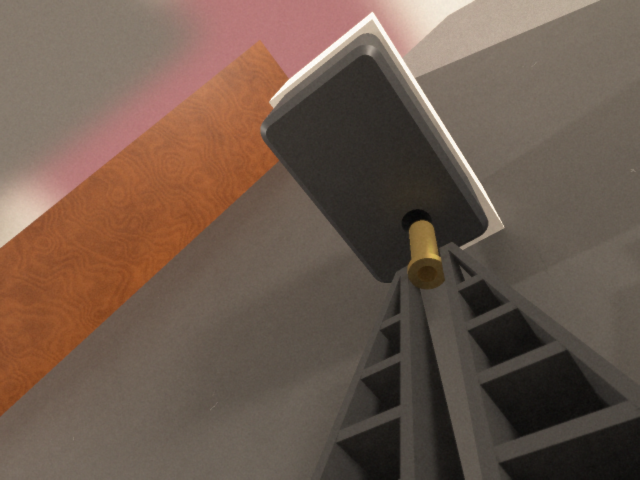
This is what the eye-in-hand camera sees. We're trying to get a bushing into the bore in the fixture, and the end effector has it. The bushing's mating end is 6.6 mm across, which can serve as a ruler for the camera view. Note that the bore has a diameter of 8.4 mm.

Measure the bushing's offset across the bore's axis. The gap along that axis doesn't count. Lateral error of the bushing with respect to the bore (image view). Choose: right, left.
Right
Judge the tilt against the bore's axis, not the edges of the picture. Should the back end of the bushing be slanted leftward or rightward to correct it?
It should be slanted rightward.
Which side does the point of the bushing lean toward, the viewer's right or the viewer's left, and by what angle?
The viewer's right, 2°
